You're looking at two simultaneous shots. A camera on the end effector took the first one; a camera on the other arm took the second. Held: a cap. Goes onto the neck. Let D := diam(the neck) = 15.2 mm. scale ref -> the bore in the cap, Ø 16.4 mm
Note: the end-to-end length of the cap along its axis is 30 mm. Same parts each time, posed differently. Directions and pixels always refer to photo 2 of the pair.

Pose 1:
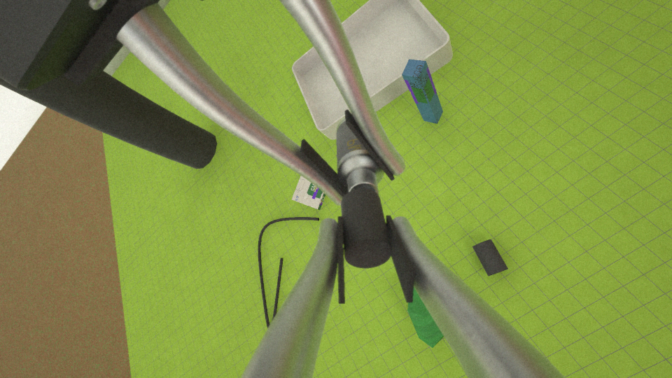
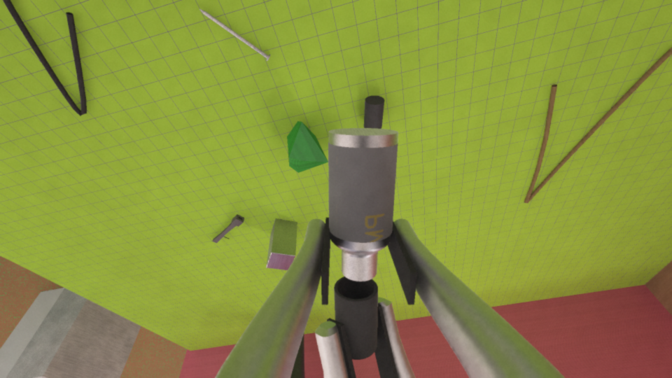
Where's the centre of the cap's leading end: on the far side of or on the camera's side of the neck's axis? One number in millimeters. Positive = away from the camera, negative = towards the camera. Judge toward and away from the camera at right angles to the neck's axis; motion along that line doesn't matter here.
-2

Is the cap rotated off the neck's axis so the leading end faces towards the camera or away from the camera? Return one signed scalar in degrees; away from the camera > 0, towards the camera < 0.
0

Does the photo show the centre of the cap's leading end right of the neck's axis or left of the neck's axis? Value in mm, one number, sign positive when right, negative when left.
-1

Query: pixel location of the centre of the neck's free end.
[359, 271]

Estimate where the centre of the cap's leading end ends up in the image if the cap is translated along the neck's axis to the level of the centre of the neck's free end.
[356, 273]

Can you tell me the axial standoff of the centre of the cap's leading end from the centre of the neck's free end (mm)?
7 mm

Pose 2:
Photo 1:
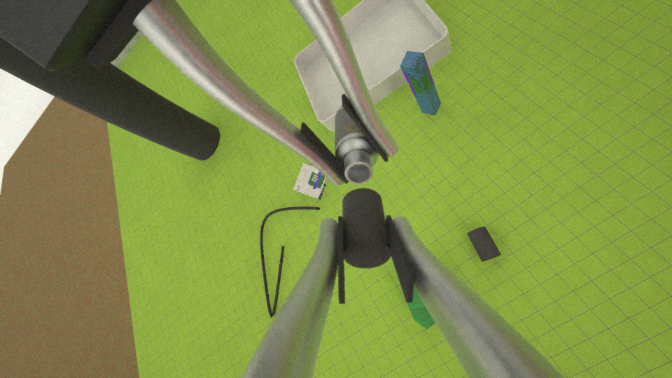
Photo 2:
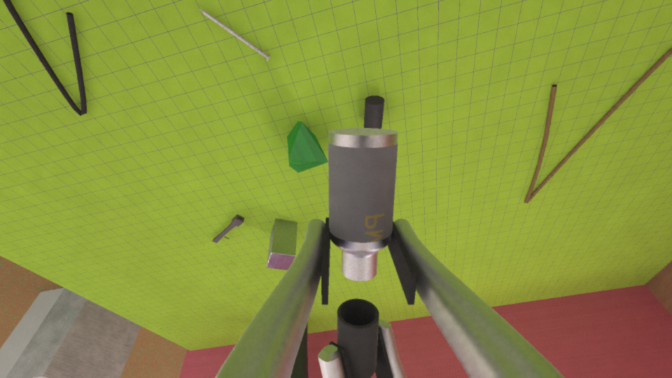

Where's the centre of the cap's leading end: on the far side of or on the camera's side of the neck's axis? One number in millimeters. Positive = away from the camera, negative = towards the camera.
0

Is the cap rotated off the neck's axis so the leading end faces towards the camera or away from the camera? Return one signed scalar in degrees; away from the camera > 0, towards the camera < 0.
0

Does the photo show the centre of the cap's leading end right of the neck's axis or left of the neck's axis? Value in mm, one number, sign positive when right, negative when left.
0

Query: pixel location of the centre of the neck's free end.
[359, 271]

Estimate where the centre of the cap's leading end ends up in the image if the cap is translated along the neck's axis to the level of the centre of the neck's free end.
[359, 271]

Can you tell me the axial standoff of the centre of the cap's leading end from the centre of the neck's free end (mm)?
21 mm

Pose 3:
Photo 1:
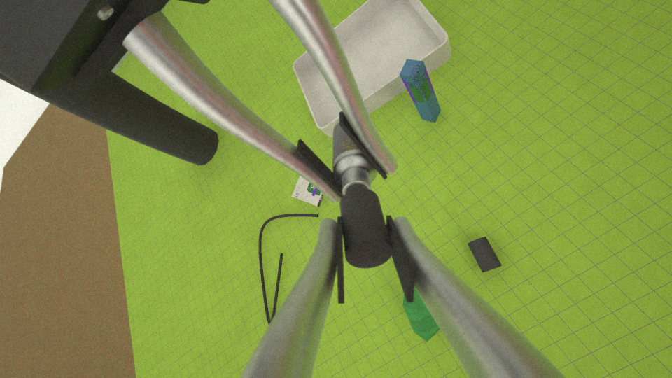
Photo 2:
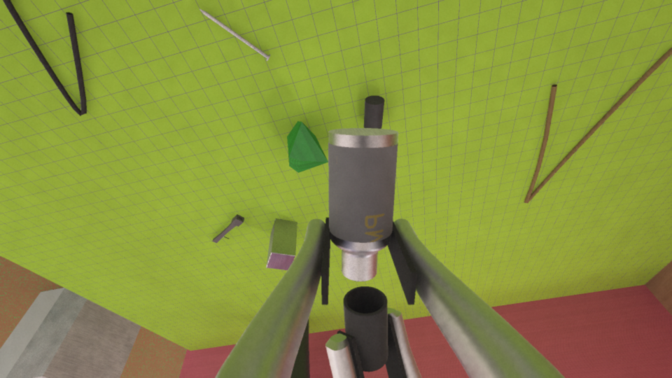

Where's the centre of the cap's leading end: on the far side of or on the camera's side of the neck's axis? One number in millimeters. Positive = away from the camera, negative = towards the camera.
-3

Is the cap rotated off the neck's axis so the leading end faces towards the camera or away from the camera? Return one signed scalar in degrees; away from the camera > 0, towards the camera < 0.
-1

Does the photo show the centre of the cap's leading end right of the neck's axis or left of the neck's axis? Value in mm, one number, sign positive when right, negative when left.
3

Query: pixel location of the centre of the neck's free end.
[359, 271]

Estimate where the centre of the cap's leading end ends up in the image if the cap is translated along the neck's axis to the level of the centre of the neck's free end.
[365, 275]

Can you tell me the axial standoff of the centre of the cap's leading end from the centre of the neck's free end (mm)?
12 mm

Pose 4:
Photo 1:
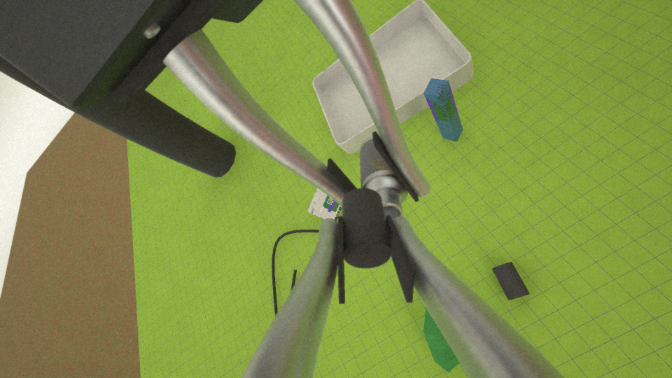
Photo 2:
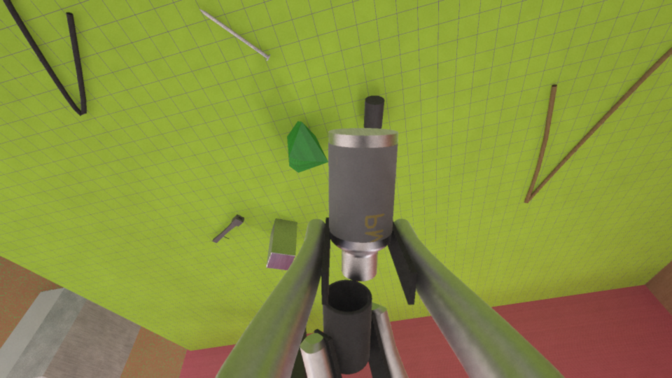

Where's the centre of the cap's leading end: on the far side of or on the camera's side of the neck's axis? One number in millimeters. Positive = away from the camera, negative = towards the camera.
-15

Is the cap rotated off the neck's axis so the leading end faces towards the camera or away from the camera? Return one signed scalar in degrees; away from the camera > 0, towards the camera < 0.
-4

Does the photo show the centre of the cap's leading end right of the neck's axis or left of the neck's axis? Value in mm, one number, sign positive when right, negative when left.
-5

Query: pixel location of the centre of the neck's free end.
[359, 271]

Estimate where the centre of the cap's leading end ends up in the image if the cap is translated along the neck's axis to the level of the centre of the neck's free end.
[347, 293]

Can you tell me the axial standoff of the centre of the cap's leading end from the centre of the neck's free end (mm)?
1 mm
